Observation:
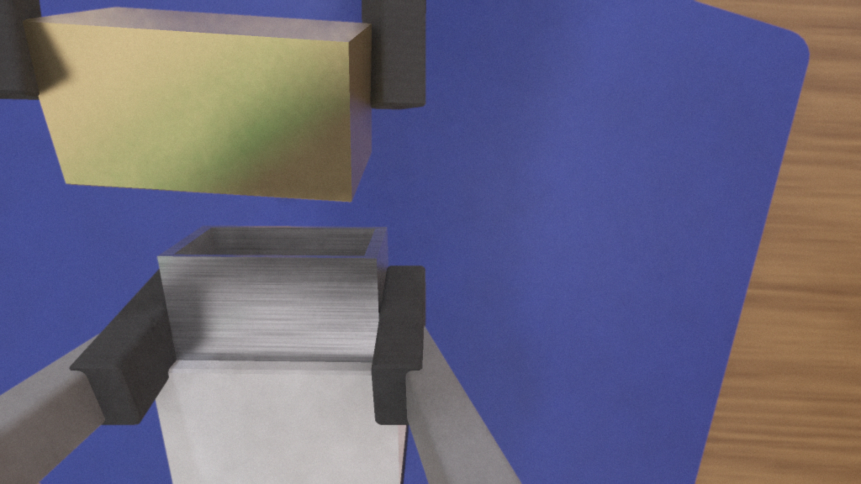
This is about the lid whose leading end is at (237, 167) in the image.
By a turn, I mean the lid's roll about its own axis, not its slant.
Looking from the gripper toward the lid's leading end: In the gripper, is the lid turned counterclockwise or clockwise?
clockwise
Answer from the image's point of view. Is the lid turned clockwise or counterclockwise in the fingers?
clockwise
